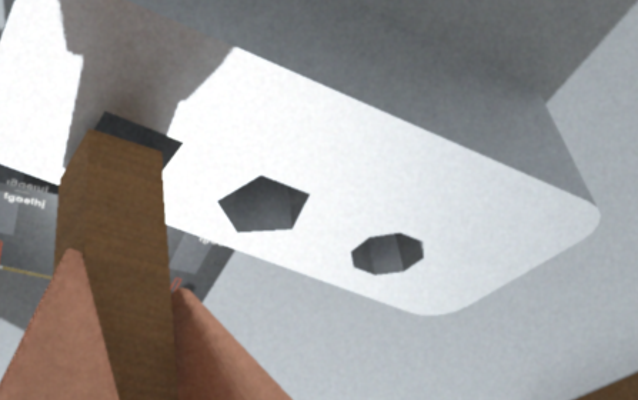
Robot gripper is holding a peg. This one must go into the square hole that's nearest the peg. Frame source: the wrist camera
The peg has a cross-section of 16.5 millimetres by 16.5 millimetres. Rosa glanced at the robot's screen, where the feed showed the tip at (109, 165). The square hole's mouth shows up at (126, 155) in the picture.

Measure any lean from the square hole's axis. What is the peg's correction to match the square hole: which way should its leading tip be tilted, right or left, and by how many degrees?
Right, 5 degrees
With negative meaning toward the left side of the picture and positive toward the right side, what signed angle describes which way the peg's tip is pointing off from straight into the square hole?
-5°
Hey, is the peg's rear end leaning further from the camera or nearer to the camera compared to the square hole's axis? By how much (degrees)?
further, 2°
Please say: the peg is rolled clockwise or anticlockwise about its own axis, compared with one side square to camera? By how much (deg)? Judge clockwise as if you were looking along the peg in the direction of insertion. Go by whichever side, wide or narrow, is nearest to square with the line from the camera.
clockwise, 24°
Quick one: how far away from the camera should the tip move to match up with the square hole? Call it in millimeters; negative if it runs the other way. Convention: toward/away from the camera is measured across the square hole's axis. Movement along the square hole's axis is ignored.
-3
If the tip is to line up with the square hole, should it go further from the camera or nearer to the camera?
nearer
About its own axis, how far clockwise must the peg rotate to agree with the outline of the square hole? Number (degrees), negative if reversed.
-1
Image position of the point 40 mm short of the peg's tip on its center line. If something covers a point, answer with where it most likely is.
(108, 333)
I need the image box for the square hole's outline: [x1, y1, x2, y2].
[72, 110, 184, 194]
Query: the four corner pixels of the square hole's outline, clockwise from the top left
(104, 110), (184, 142), (146, 194), (72, 167)
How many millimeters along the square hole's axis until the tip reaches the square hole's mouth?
1 mm
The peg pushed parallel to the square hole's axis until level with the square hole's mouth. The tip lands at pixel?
(109, 162)
